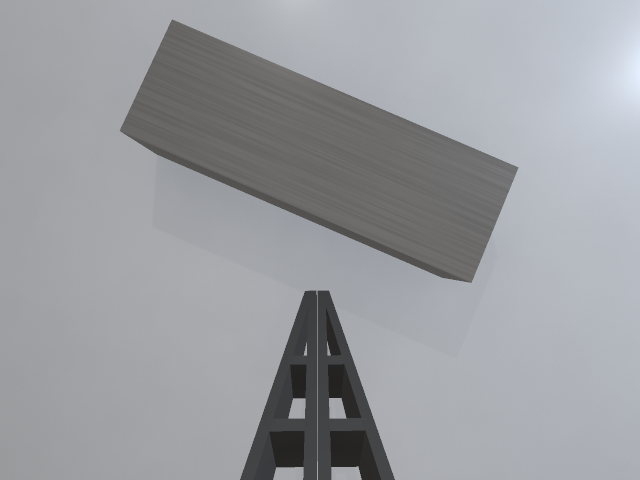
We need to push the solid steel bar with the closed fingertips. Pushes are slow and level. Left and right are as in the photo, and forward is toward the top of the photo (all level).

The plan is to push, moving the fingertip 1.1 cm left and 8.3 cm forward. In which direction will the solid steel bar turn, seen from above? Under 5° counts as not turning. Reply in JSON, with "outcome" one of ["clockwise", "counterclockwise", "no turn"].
{"outcome": "clockwise"}
